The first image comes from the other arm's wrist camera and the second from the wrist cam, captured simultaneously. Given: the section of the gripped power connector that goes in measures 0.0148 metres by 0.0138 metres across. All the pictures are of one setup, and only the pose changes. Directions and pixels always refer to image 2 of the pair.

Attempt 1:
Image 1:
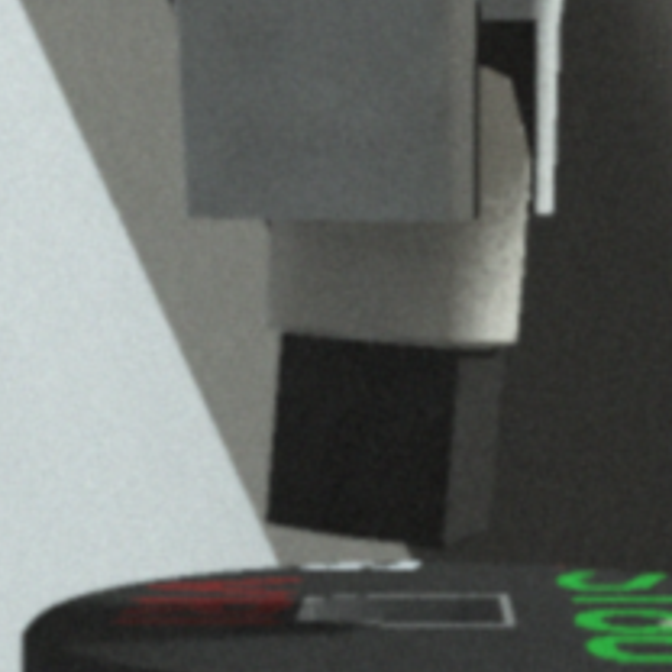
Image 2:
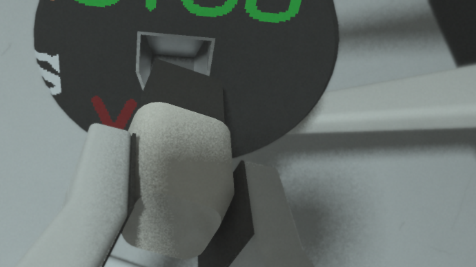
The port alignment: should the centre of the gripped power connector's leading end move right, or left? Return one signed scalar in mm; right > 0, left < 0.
-1.1
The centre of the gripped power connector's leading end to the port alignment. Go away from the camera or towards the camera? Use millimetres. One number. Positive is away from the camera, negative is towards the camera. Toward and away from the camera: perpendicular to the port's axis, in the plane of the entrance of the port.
-2.5
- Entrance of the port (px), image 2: (173, 68)
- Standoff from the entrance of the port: 6.4 mm

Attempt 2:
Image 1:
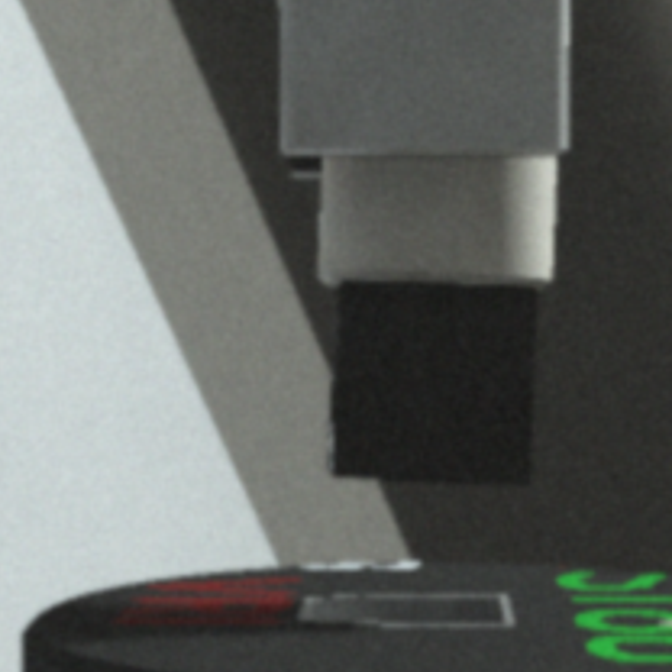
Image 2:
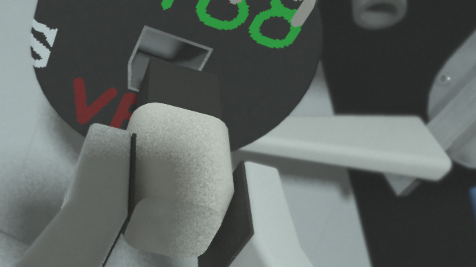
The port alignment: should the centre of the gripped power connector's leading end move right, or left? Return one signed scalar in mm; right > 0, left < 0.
-1.6
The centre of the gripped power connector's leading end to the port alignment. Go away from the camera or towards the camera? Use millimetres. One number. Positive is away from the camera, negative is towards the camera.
+0.8
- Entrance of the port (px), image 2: (164, 67)
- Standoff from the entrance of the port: 10.5 mm

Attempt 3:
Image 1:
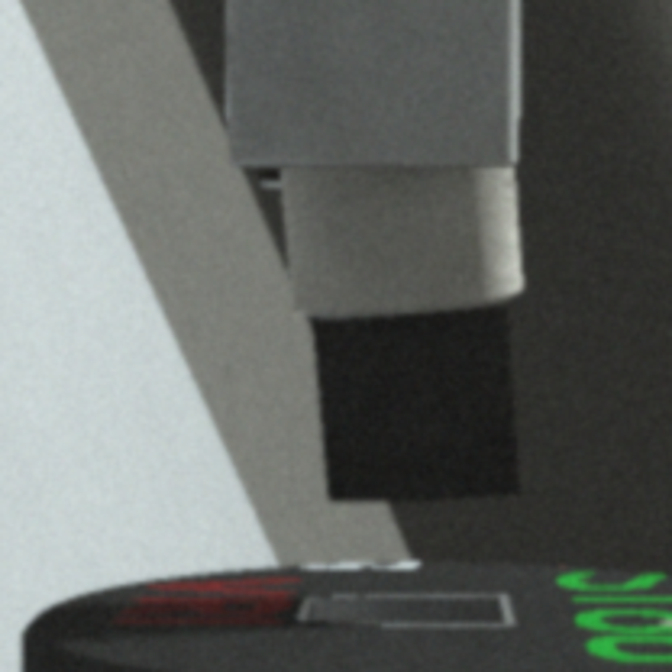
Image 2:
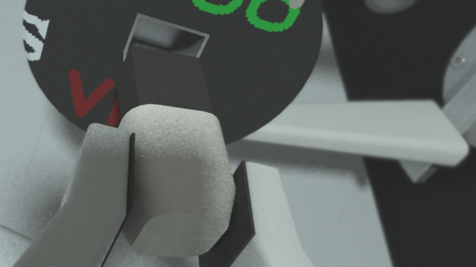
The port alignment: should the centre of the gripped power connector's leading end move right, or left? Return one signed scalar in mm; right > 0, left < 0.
+1.7
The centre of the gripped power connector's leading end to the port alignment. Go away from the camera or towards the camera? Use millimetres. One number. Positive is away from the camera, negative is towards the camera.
+2.0
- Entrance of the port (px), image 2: (160, 56)
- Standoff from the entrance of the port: 10.0 mm

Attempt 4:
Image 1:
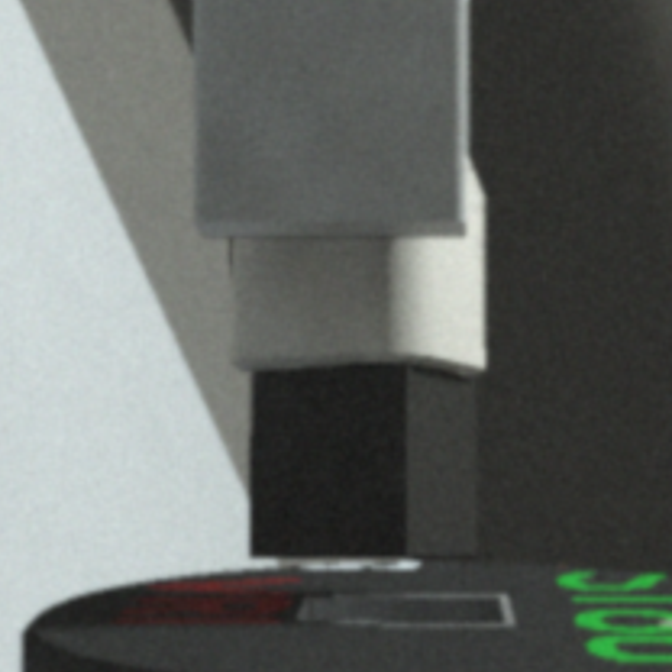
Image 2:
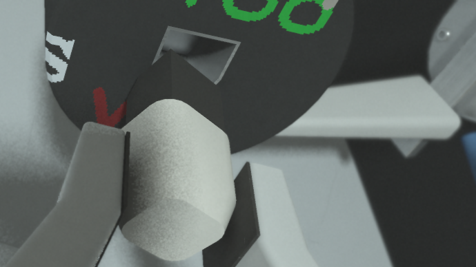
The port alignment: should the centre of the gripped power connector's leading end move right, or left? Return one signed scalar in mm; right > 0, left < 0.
+5.0
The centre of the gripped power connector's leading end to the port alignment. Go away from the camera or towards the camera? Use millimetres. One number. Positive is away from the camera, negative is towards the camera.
-1.5
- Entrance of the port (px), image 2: (189, 67)
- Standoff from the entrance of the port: 3.5 mm
